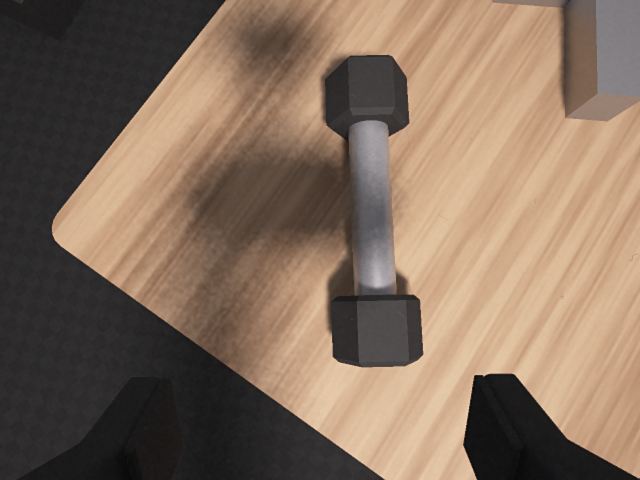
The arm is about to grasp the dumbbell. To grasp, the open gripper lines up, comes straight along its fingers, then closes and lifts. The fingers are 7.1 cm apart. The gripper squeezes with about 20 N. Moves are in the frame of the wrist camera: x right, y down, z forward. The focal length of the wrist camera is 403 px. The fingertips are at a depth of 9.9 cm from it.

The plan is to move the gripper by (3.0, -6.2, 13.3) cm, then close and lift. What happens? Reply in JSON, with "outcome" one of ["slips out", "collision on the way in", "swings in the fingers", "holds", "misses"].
{"outcome": "holds"}

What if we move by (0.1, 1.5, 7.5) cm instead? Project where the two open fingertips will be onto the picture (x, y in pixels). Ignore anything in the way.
(241, 372) and (406, 371)

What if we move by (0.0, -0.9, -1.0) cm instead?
(163, 393) and (486, 390)
